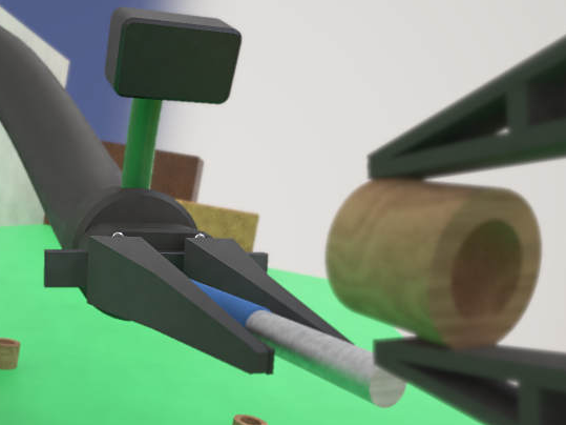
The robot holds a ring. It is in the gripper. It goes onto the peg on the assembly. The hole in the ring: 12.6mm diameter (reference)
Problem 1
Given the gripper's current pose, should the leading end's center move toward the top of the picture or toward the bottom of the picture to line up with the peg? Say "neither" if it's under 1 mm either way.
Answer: down
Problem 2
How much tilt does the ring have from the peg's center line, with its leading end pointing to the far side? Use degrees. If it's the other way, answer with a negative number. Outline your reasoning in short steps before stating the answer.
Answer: If it were straight, the ring would be seen about 44° from end-on
It's seen about 47° from end-on
Its back end leans 47 - 44 = 3° to the far side, so its leading end points to the near side
=> -3
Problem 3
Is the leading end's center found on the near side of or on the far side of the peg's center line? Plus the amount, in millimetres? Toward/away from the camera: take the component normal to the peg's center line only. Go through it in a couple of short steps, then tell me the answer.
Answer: Leading end at (377, 246), peg at (388, 384)
Gap along the axis ≈ 14.9 mm
Pushed straight on, it lands at (311, 235)
Its miss has a component of 118.4 px to the near side
Scale that way ≈ 4.39 px/mm
Offset = 118.4 / 4.39 = 27.0 mm
=> 27.0 mm to the near side
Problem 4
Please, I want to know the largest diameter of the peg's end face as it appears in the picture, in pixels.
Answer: 49
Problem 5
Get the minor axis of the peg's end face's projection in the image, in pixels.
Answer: 35
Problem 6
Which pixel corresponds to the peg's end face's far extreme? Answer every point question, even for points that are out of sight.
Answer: (405, 389)
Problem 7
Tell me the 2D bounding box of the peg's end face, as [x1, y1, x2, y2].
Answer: [369, 361, 407, 408]
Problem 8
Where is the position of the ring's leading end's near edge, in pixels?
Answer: (328, 226)
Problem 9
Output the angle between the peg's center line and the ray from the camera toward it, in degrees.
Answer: 48
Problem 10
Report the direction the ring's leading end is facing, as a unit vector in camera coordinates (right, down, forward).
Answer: [-0.43, -0.17, 0.89]
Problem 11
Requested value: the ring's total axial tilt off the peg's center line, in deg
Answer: 4
